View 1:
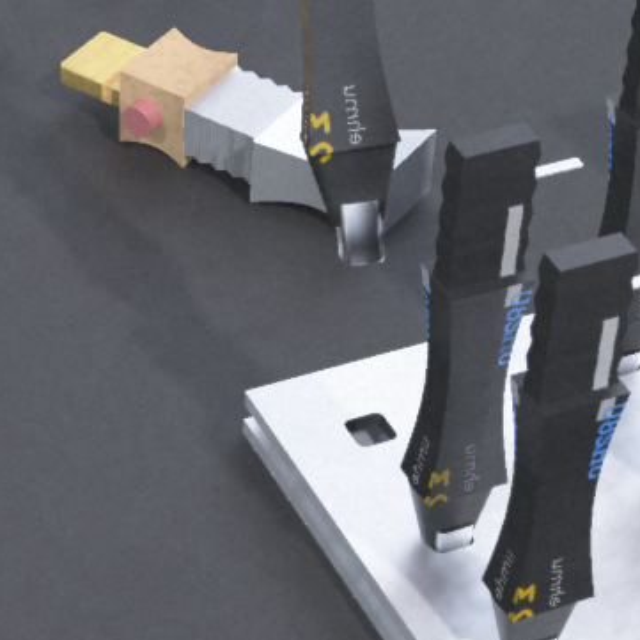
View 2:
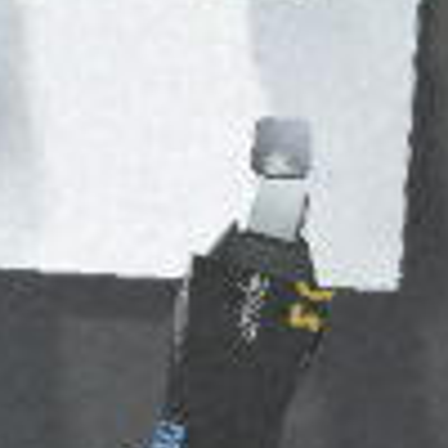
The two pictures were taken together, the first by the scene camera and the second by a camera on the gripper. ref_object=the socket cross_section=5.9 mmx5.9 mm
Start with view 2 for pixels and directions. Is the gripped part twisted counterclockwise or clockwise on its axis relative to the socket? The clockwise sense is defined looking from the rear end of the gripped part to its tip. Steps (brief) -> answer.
Across its tip, its midline runs from (245, 201) to (304, 218)
Matched to the socket, that would run from (244, 208) to (305, 211)
So it's rolled about 15° clockwise
Answer: Clockwise
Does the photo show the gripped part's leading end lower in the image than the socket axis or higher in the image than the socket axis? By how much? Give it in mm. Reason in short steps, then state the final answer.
Tip at (275, 210), socket at (281, 148)
Gap along the axis ≈ 28.6 mm
Pushed straight in, it lands at (308, 162)
Its miss has a component of 13.8 px down in the image
Scale that way ≈ 10.28 px/mm
Offset = 13.8 / 10.28 = 1.3 mm
Answer: 1.3 mm lower
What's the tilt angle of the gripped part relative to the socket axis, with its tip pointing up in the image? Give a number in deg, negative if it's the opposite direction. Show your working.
Tip at (275, 210)
30 mm back along its center line: (220, 427)
If it were straight, that would be at (224, 281)
The difference has a component of 153.5 px down in the image
At about 13.86 px/mm, that's 153.5 / 13.86 = 11.1 mm
Its rear end leans asin(11.1 / 30) = 22° that way, so its tip points up in the image
Answer: 22
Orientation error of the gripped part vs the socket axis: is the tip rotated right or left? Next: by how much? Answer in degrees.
1° right
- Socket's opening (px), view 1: (370, 429)
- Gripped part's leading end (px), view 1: (362, 258)
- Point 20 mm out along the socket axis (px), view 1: (381, 312)
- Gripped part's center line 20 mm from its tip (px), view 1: (346, 103)
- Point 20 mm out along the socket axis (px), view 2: (256, 178)
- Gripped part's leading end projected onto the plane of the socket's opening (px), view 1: (347, 429)
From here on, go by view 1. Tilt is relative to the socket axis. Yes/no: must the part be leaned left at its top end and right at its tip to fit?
no
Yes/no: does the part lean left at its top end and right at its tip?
yes
